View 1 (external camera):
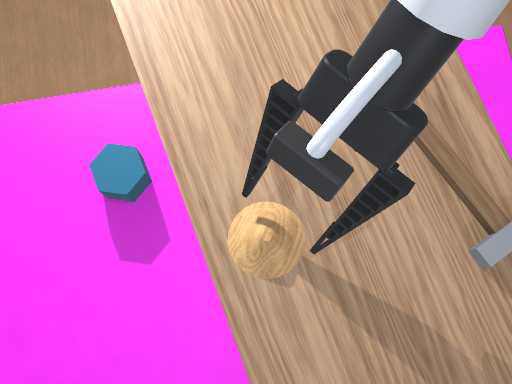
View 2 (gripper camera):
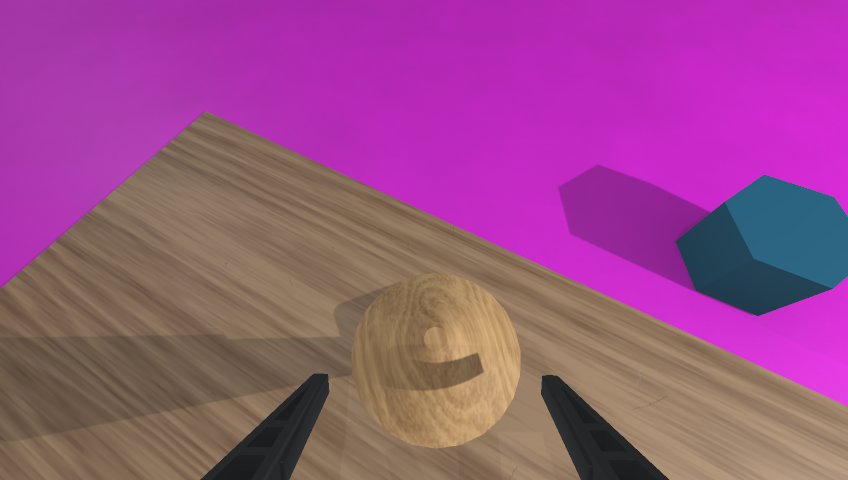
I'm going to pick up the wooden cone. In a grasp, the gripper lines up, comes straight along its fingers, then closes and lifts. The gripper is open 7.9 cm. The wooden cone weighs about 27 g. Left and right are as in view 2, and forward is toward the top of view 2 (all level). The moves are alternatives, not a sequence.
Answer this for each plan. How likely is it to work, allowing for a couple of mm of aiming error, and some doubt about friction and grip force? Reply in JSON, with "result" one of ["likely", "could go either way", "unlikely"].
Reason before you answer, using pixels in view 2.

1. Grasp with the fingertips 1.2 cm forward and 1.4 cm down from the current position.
Open fingertips: [341, 357] and [528, 359]
Their height above the table: 1.5 cm
Way in: clear.
The fingers overlap it by 0.8 cm from their tips.
They meet a corner or a slope.
That's too steep for friction to hold.
Answer: {"result": "unlikely"}

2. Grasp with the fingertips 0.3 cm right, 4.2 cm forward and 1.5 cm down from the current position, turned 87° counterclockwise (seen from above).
Open fingertips: [435, 382] and [442, 219]
Their height above the table: 1.3 cm
Way in: a finger hits the wooden cone at [451, 384].
Answer: {"result": "unlikely"}
